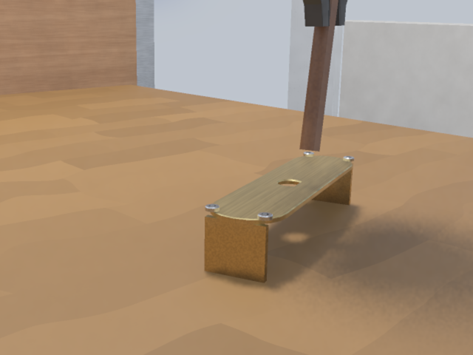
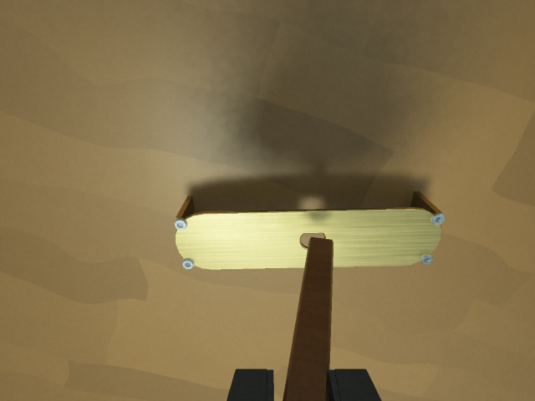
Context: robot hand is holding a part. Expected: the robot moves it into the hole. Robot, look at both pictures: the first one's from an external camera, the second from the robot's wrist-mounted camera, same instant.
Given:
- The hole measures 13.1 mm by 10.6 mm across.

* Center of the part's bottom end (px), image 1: (310, 150)
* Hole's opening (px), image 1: (289, 182)
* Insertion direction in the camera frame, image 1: [-0.02, 0.97, 0.25]
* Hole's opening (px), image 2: (312, 240)
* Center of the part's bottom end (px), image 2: (321, 244)
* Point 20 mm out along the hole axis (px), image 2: (318, 264)
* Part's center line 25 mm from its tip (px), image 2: (317, 280)
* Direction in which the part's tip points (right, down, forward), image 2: [0.22, -0.44, 0.87]
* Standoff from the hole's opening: 18.8 mm
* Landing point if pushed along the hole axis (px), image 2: (315, 223)
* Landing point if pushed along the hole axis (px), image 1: (308, 185)
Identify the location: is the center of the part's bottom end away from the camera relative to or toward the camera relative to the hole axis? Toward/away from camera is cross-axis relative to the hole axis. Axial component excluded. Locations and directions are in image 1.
Toward
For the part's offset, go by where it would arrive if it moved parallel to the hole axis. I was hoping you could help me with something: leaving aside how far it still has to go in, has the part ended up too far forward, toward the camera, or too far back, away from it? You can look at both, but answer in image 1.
forward
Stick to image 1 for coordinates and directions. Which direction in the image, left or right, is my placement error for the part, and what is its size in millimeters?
Right, 9.9 mm
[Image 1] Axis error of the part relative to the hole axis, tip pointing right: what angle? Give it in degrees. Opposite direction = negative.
-4
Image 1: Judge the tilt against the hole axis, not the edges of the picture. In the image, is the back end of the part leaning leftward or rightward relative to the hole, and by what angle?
Rightward, 4°
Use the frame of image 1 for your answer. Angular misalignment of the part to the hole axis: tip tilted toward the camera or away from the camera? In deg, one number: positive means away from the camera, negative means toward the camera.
-12
